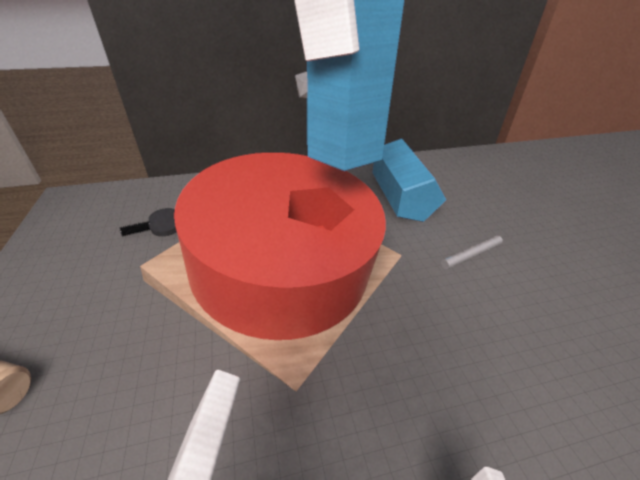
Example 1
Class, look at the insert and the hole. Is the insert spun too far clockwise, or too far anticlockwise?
clockwise
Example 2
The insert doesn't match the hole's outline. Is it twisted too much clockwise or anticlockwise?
clockwise
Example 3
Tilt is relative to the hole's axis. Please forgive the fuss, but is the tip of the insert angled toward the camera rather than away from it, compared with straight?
Yes
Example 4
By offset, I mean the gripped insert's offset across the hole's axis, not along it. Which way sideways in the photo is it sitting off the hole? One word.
right
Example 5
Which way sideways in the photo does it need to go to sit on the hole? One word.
left
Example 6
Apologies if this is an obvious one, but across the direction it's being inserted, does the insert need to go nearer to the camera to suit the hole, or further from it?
nearer
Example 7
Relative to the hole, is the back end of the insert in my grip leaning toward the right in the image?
No
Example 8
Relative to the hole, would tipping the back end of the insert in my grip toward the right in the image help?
Yes
